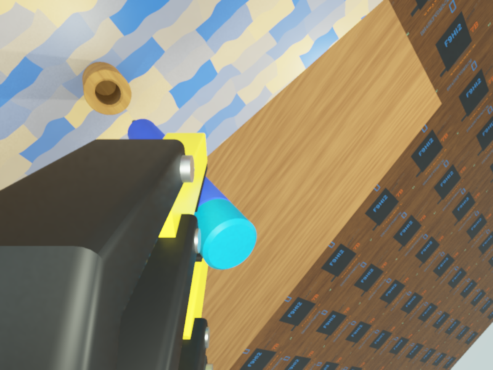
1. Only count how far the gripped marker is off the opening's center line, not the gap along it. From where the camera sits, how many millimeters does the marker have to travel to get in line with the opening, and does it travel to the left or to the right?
6.9 mm, to the left
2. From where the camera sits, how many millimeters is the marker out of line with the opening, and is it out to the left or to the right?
6.9 mm, to the right
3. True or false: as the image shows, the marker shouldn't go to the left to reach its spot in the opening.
False
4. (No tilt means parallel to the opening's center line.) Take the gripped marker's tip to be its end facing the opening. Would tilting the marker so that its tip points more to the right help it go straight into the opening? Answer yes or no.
yes
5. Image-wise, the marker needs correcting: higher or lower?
Higher
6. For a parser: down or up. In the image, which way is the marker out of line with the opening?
down
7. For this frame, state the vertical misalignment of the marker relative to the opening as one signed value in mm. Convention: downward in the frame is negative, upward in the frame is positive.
-1.5 mm
